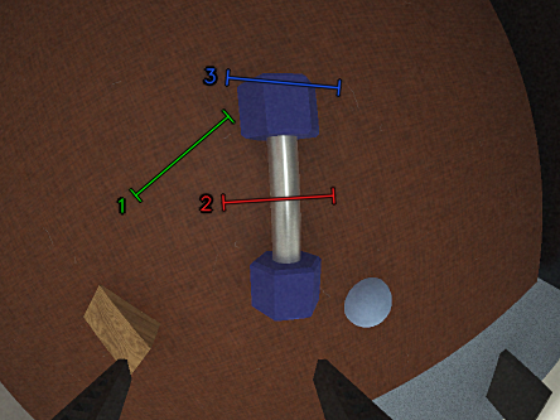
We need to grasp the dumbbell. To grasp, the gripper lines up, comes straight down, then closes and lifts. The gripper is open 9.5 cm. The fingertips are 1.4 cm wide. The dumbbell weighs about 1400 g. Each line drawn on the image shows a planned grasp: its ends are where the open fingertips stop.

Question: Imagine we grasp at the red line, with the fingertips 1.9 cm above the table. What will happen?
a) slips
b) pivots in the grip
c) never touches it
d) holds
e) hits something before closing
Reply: d
